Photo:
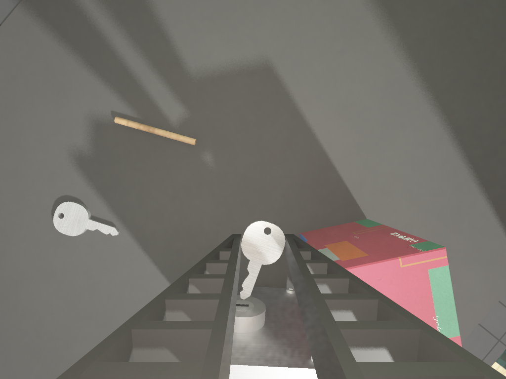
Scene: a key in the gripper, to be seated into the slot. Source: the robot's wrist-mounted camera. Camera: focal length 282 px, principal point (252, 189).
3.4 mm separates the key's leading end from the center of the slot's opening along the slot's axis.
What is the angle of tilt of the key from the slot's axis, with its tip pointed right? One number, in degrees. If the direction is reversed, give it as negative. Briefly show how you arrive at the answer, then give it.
Tip at (242, 298)
30 mm back along its center line: (261, 246)
If it were straight, that would be at (246, 243)
The difference has a component of 15.4 px right
At about 1.87 px/mm, that's 15.4 / 1.87 = 8.2 mm
Its back end leans asin(8.2 / 30) = 16° that way, so its tip points left
=> -16

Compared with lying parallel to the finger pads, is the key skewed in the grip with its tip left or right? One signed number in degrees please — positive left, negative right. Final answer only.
20
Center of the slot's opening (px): (242, 305)
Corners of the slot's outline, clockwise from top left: (235, 303), (248, 304), (248, 306), (235, 306)
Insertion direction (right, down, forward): [-0.07, 1.00, 0.05]
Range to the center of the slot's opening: 16.3 cm
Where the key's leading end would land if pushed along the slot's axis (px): (241, 304)
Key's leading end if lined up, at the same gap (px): (242, 299)
